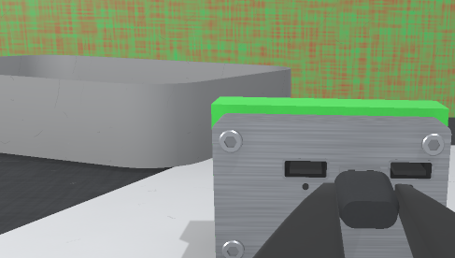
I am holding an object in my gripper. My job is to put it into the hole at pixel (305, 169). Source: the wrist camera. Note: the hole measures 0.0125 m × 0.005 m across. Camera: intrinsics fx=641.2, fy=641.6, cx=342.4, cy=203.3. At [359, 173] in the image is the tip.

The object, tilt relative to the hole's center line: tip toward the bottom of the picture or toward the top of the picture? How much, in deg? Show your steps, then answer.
Tip at [359, 173]
30 mm back along its center line: [367, 205]
If it were straight, that would be at [368, 200]
The difference has a component of 4.2 px toward the bottom of the picture
At about 3.91 px/mm, that's 4.2 / 3.91 = 1.1 mm
Its back end leans asin(1.1 / 30) = 2° that way, so its tip points toward the top of the picture
Answer: Up, 2°
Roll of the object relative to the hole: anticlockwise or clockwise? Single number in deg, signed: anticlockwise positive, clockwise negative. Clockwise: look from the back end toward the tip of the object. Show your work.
Across its tip, its midline runs from [338, 172] to [379, 173]
Matched to the hole, that would run from [338, 172] to [379, 173]
So it's rolled about 0°
Answer: 0
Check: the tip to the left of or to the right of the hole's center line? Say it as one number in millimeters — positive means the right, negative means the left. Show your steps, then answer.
Tip at [359, 173], hole at [305, 169]
Gap along the axis ≈ 4.7 mm
Pushed straight in, it lands at [358, 169]
Its miss has a component of 52.4 px to the right
Scale that way ≈ 3.36 px/mm
Offset = 52.4 / 3.36 = 15.6 mm
Answer: 15.6
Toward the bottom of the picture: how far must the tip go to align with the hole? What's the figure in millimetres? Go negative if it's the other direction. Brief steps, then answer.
Tip at [359, 173], hole at [305, 169]
Gap along the axis ≈ 4.7 mm
Pushed straight in, it lands at [358, 169]
Its miss has a component of 1.0 px toward the bottom of the picture
Scale that way ≈ 3.28 px/mm
Offset = 1.0 / 3.28 = 0.3 mm
Answer: -0.3
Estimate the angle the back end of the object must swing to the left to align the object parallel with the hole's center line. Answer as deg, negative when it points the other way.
-1
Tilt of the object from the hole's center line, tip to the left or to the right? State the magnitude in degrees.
Right, 1°
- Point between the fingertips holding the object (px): [364, 192]
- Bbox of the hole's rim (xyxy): [284, 160, 326, 177]
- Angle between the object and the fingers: 0°
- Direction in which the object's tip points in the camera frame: [-0.04, -0.31, 0.95]
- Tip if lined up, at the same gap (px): [305, 172]
